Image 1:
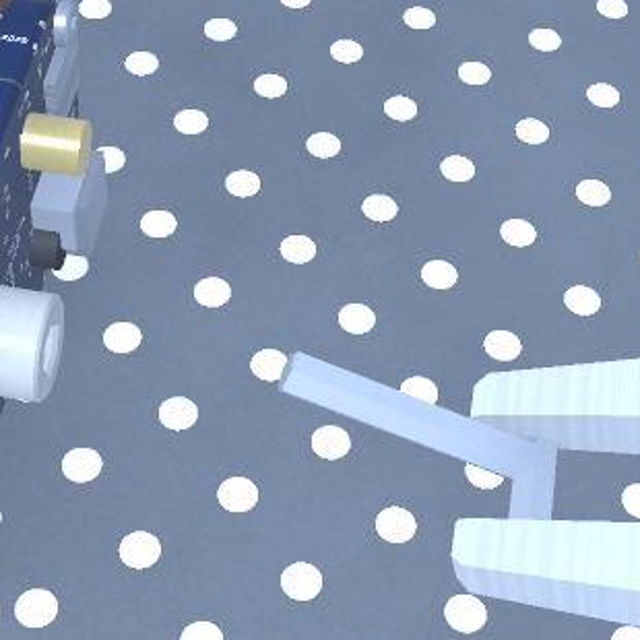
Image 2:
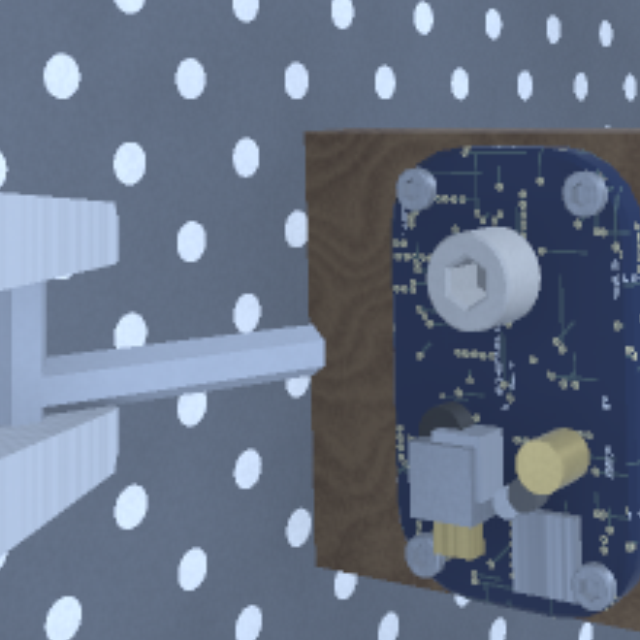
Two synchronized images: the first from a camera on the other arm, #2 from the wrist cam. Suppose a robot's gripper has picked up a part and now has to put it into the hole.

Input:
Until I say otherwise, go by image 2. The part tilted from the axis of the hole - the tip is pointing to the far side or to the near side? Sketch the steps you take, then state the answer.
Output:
If it were straight, the part would be seen about 41° from end-on
It's seen about 59° from end-on
Its tail end leans 59 - 41 = 18° to the far side, so its tip points to the near side
Answer: near side

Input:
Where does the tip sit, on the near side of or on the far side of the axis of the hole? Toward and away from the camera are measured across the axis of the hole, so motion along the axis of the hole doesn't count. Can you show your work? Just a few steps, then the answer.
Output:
Image 2: tip at (314, 349), hole at (465, 282)
Image 1: tip at (286, 370), hole at (51, 348)
Let g be the gap along the axis, d the offset away from image 2's camera, and s the offset downward in image 2
s ≈ 2.9 mm
In image 2 it looks 17.6 mm out along the axis: 0.56 g + 0.83 d - 0.01 s = 17.6
In image 1 it looks 26.5 mm out along the axis: 0.98 g + 0.19 d + 0.06 s = 26.5
Solving: g = 26.2 mm, d = 3.6 mm
Answer: far side

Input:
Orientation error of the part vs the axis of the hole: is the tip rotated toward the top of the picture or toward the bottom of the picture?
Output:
down

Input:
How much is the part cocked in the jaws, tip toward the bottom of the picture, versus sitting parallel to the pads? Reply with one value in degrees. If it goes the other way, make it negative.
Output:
0

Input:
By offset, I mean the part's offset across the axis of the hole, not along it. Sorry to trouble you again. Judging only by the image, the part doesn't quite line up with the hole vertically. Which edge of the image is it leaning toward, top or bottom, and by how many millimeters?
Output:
Bottom, 2.9 mm

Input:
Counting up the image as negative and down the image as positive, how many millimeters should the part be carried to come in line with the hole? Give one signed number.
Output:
-2.9 mm

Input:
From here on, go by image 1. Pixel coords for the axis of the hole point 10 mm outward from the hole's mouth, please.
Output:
(138, 362)

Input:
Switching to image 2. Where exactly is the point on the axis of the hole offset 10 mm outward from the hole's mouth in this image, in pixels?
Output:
(419, 294)

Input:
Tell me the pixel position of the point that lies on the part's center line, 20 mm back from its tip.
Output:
(141, 373)

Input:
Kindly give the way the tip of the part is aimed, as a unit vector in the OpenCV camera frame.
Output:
[0.77, 0.00, 0.64]

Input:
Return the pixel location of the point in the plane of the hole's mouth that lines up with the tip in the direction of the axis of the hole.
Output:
(450, 311)

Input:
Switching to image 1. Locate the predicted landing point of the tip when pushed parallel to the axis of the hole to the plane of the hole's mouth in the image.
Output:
(61, 334)

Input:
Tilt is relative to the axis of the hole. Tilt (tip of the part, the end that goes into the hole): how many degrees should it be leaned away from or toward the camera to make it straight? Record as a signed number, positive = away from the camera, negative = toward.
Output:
15°

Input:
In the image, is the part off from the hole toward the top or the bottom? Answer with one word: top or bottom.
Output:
top

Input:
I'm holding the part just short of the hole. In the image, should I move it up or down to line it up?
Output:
down

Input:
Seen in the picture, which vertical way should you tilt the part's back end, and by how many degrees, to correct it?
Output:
Up, 12°

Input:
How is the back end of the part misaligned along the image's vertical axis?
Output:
Tilted down
